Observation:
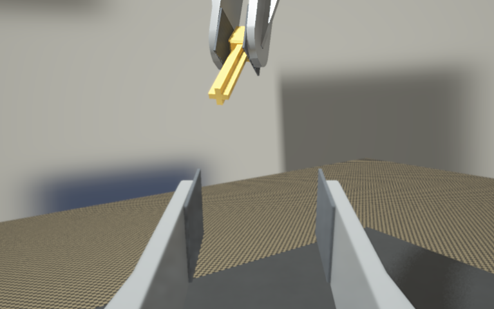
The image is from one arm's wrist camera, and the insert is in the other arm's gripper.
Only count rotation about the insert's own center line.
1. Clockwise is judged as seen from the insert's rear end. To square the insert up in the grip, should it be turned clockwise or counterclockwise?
Clockwise
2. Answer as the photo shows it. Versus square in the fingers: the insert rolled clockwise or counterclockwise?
Clockwise
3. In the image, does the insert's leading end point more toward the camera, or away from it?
Toward
